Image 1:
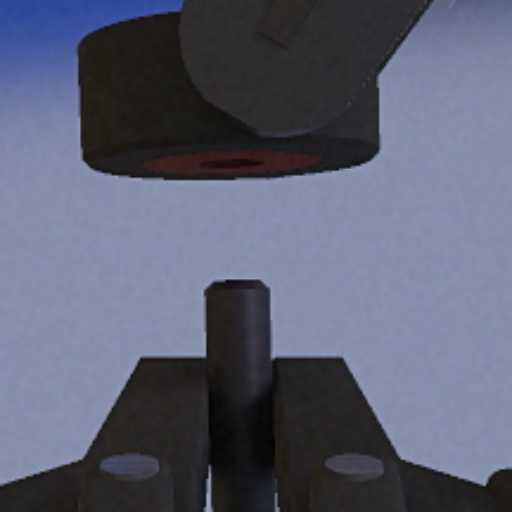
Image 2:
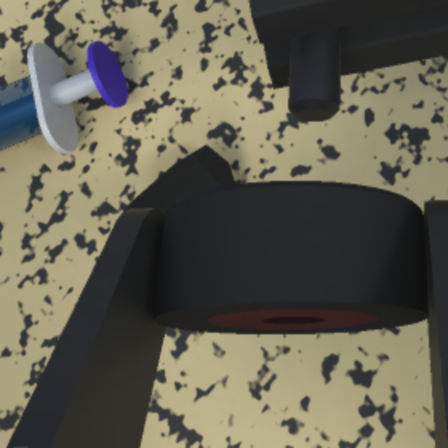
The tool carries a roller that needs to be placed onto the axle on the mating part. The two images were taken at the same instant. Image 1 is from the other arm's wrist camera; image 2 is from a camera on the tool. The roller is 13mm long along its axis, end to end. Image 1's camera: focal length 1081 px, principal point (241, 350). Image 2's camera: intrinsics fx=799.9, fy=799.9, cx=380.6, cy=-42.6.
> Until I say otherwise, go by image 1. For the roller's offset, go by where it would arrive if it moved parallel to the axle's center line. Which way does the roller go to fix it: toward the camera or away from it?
Toward the camera, 2.1 mm.
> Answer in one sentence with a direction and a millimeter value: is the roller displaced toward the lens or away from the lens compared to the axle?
It is displaced 2.1 mm away from the lens.
